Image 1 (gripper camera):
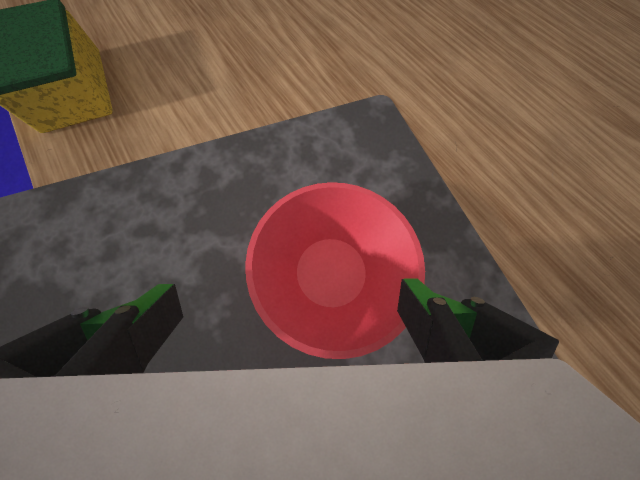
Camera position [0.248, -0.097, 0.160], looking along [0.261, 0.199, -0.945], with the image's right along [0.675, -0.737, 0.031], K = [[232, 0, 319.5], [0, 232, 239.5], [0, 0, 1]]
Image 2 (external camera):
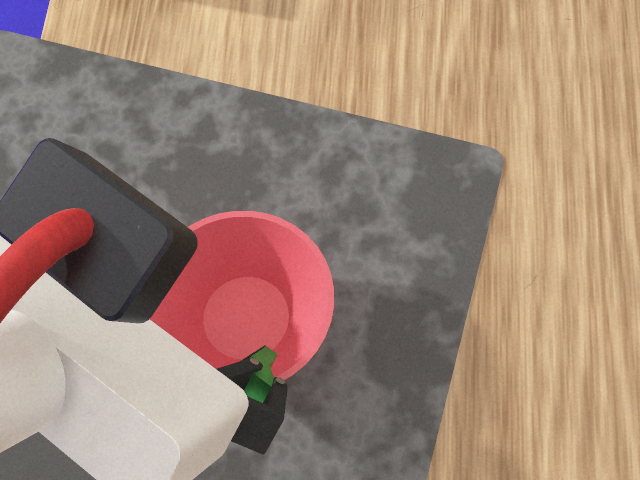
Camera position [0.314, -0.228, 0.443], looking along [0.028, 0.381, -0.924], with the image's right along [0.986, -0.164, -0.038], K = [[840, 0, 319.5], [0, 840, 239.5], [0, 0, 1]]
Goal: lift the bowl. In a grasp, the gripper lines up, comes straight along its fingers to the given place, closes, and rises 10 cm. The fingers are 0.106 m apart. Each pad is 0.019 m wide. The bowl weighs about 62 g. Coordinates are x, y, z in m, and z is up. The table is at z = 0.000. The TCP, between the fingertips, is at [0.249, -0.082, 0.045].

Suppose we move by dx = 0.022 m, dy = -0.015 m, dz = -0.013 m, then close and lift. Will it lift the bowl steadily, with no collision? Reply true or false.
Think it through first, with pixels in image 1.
Open fingertips: [243, 291] and [435, 286]
Their height above the table: 0.032 m
Way in: clear.
The fingers overlap it by 0.015 m from their tips.
Width at the pads: 0.094 m
Once gripped, the pads press on it about 15° from head-on.
Weight: about 62 g
Center of mass: [332, 267]
The pads can hold that.
Answer: true

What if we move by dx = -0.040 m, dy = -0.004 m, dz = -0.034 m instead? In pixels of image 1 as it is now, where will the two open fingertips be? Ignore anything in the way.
[157, 364] and [343, 358]

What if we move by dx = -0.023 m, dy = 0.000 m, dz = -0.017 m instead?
[160, 336] and [363, 330]

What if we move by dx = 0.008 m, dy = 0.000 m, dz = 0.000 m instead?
[192, 288] and [408, 283]

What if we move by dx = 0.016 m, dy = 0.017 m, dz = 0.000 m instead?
[185, 254] and [391, 250]
